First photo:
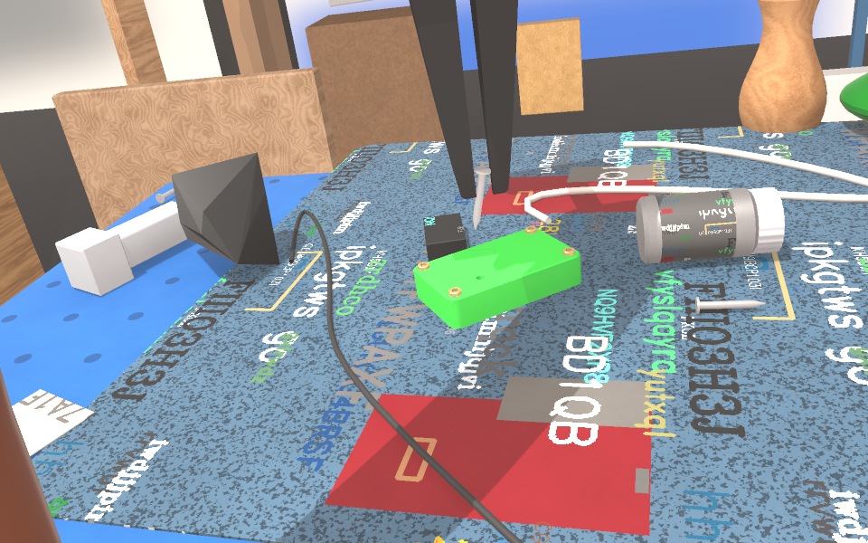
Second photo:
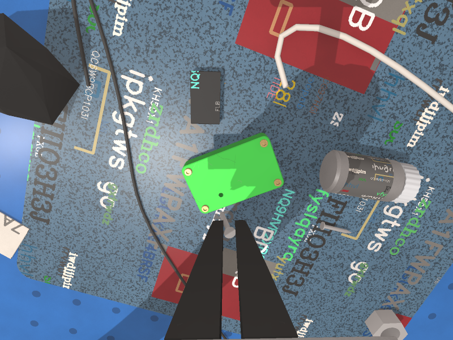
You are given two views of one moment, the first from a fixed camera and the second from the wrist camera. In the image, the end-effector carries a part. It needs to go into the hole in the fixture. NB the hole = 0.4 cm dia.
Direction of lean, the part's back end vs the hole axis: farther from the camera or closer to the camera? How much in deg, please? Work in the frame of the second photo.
0°

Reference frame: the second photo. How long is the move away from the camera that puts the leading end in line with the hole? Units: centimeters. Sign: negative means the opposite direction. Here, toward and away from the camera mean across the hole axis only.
-0.2

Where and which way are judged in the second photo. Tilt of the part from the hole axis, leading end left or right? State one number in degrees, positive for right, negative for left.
-13

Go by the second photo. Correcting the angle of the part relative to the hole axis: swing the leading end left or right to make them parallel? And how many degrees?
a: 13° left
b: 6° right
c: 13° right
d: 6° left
c

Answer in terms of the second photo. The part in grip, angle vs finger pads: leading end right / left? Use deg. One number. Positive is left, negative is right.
13
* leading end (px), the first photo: [475, 229]
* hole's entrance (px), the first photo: [480, 277]
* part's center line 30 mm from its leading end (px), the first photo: [482, 170]
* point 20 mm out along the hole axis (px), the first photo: [475, 241]
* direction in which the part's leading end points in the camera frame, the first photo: [-0.10, 0.89, 0.45]
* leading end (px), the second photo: [220, 211]
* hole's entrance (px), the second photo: [221, 195]
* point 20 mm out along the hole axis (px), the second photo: [220, 205]
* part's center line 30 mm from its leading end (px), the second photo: [229, 232]
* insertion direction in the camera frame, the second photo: [-0.01, -0.31, 0.95]
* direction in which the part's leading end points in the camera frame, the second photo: [-0.23, -0.31, 0.92]
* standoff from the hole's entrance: 2.7 cm
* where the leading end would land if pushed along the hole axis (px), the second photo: [221, 196]
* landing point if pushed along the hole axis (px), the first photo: [481, 279]

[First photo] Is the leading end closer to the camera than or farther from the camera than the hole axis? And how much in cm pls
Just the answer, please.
closer, 0.2 cm
